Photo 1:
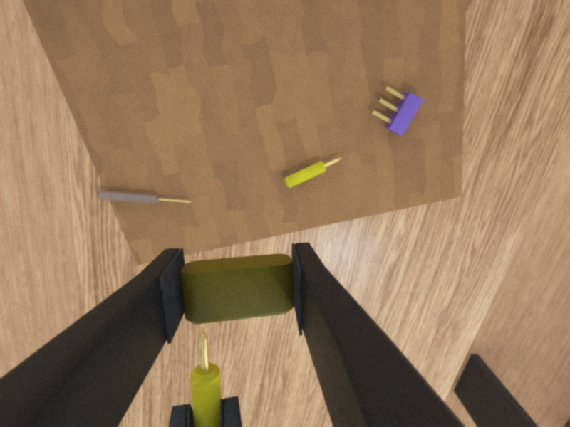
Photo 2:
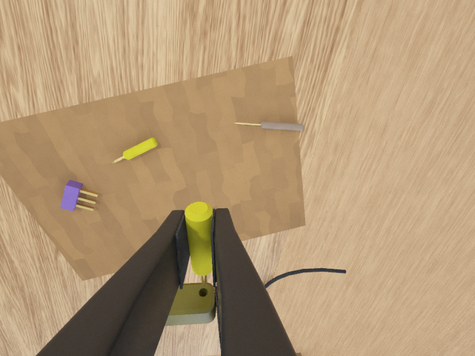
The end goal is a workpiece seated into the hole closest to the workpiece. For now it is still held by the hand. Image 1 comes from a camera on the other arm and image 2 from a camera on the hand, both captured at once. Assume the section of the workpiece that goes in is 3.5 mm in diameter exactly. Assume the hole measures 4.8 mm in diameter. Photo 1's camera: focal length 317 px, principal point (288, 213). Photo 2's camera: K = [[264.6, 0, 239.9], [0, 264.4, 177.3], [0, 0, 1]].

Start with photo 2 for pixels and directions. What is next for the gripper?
Tilt the workpiece's rear end 3° left and 6° towards the camera, pivoting on its tip. Move the workpiece 0.14 cm left. Then slide it straight in.
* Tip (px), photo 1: (202, 327)
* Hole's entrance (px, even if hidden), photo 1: (204, 313)
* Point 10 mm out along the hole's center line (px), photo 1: (206, 337)
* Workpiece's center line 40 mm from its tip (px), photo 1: (207, 412)
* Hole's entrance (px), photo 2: (203, 292)
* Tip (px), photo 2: (204, 286)
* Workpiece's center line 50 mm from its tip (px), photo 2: (200, 227)
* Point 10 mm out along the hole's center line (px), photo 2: (201, 284)
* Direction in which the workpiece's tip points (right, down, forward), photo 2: [-0.04, 0.78, 0.62]
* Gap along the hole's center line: 0.61 cm
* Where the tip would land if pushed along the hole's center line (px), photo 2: (205, 290)
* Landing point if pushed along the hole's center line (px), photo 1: (201, 312)
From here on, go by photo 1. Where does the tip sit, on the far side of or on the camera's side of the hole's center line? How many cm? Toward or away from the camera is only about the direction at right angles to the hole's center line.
Far side, 0.07 cm
